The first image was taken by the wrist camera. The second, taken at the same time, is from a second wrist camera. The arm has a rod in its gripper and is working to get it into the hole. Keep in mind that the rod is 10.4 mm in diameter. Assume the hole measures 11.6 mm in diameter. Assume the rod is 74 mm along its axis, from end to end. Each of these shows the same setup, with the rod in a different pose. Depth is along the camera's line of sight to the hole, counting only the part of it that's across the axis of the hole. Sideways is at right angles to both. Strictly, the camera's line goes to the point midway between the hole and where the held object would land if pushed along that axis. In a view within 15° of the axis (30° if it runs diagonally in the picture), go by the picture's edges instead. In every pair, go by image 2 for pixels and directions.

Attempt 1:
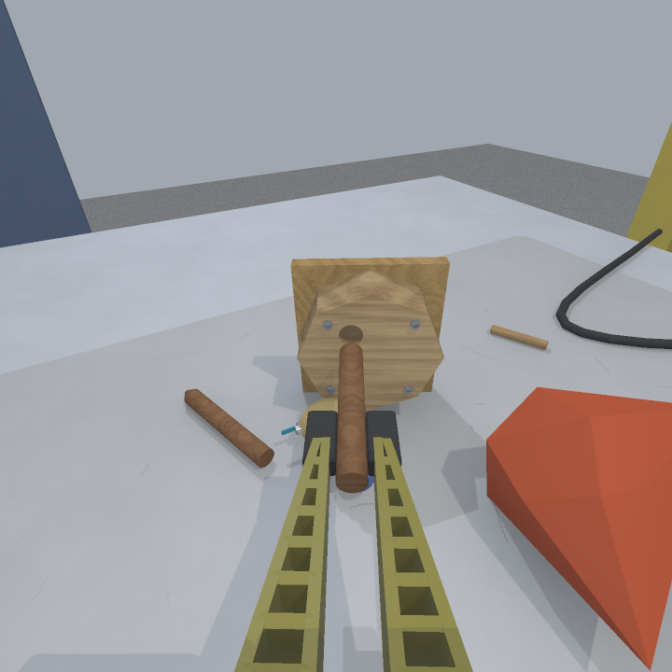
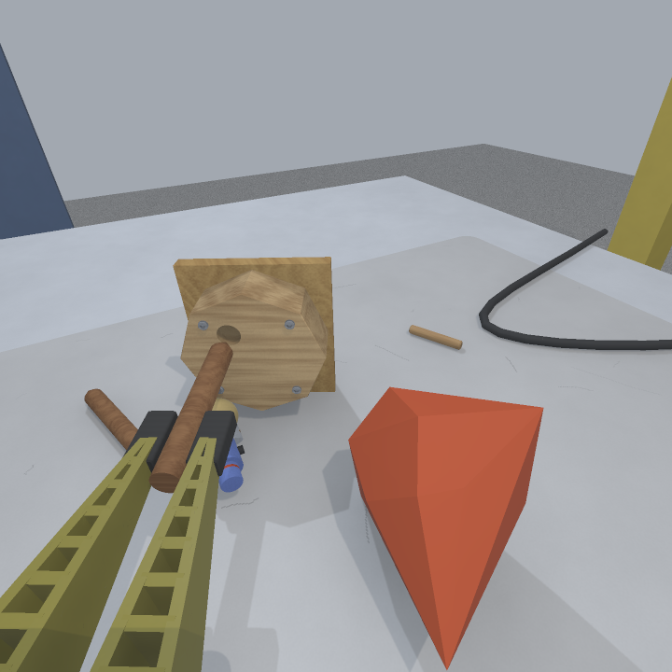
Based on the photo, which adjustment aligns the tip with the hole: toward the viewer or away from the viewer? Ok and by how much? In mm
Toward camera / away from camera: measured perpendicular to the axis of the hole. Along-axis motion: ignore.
0 mm
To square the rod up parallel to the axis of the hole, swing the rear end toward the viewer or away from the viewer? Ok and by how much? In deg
0 degrees
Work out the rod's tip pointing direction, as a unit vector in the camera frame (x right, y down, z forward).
[0.03, -0.57, 0.82]

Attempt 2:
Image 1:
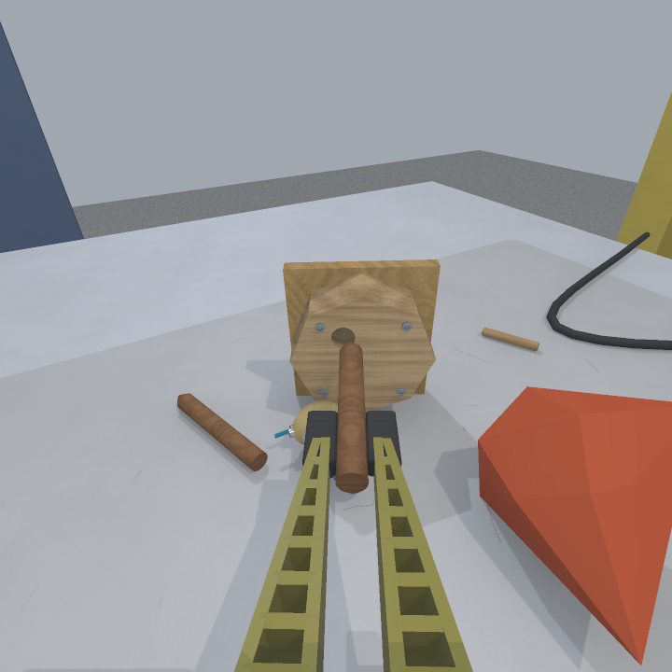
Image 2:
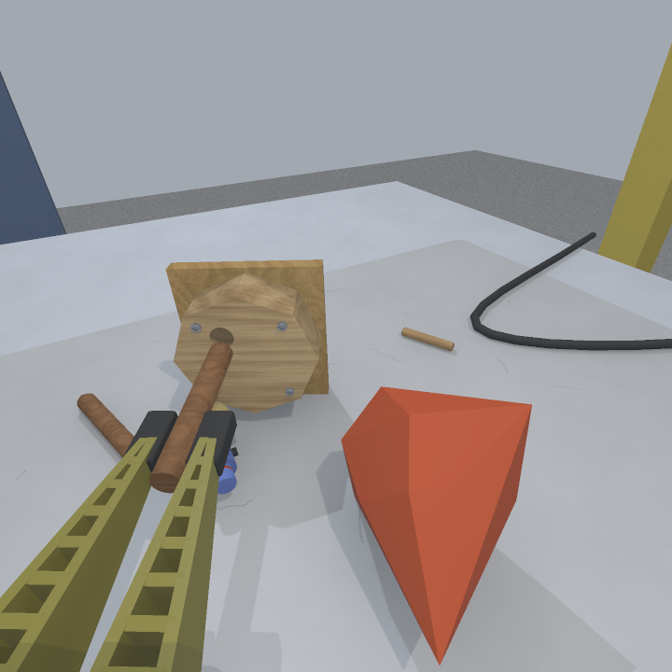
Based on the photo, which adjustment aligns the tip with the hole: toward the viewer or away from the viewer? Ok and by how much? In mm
3 mm away
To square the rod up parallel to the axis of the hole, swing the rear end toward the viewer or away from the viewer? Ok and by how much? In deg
1 degree toward
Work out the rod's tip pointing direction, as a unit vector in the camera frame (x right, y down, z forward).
[0.03, -0.57, 0.82]

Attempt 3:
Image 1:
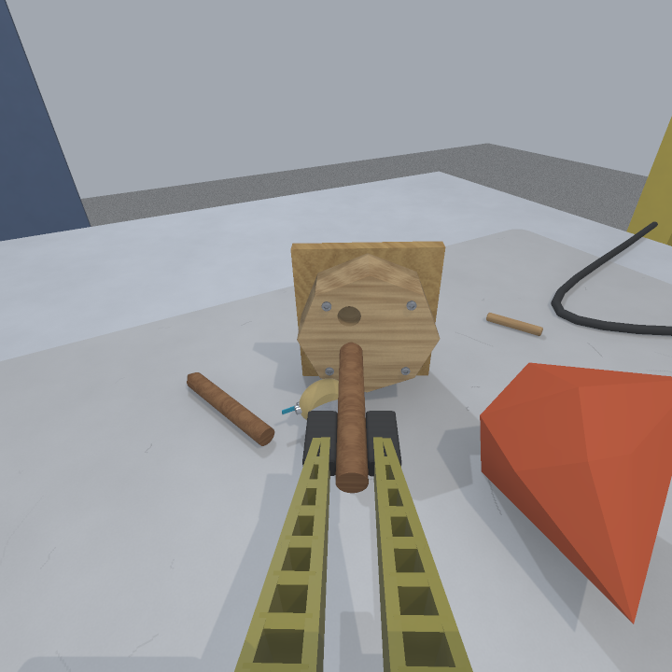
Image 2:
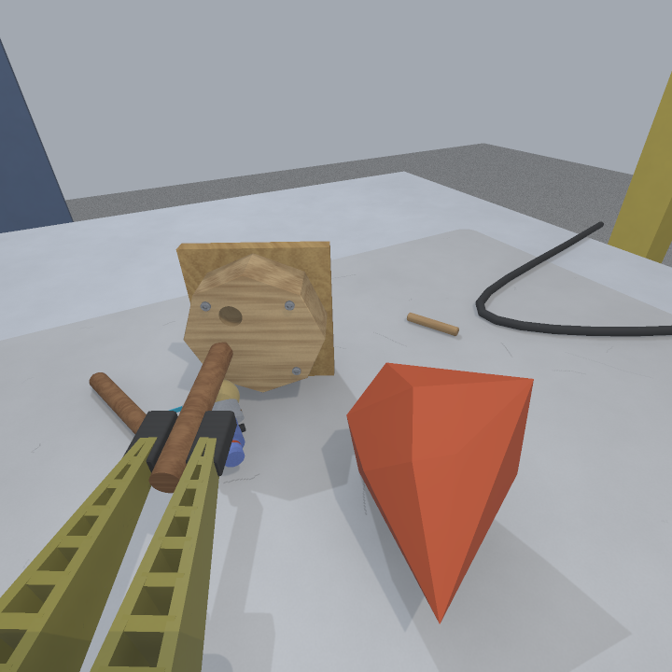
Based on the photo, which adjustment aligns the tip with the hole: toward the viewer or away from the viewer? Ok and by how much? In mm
4 mm toward
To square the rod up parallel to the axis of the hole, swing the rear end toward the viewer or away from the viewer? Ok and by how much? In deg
0 degrees
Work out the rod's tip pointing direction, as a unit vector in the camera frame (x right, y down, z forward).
[0.03, -0.57, 0.82]
